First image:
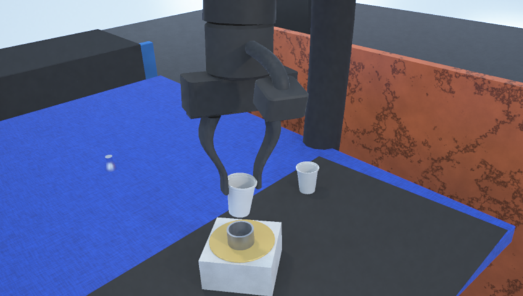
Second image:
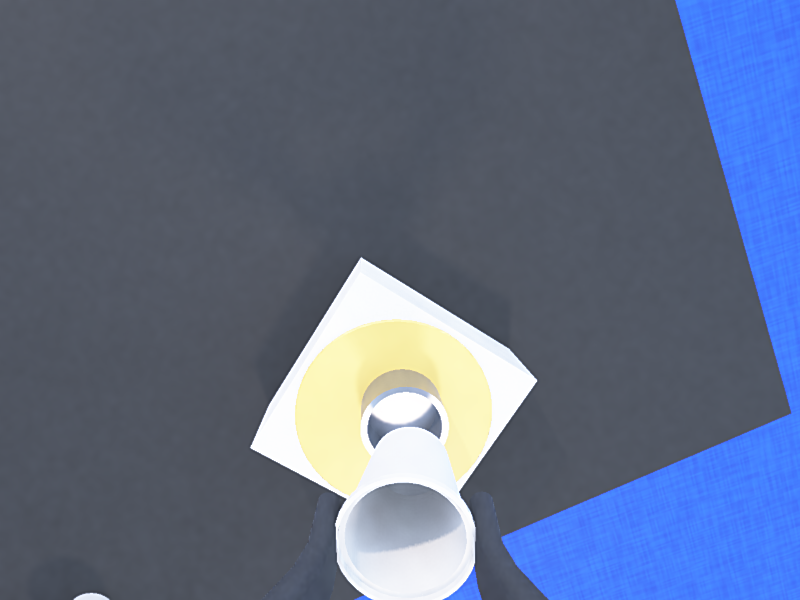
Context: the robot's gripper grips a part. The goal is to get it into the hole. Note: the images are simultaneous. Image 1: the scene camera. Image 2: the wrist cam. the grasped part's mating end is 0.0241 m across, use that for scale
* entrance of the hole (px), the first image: (240,228)
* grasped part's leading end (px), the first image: (239,211)
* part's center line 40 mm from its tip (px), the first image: (241,181)
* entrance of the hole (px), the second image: (404,428)
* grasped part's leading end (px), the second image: (410,462)
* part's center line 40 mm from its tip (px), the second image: (405,541)
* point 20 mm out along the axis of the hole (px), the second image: (409,455)
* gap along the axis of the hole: 25 mm
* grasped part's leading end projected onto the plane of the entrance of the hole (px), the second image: (404,427)
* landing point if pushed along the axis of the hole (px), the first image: (240,229)
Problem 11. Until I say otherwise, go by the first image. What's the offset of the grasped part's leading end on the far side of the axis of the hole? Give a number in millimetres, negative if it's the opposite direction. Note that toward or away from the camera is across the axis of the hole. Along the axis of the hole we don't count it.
0
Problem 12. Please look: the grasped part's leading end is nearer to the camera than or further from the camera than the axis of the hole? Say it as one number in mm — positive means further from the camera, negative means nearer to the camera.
0
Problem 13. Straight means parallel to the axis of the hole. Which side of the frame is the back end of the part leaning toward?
Right
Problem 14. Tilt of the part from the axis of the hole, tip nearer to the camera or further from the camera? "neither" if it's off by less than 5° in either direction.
neither
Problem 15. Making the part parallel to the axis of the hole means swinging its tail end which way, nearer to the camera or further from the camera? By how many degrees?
nearer, 1°
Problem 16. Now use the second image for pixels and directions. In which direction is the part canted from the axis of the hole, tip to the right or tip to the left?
right
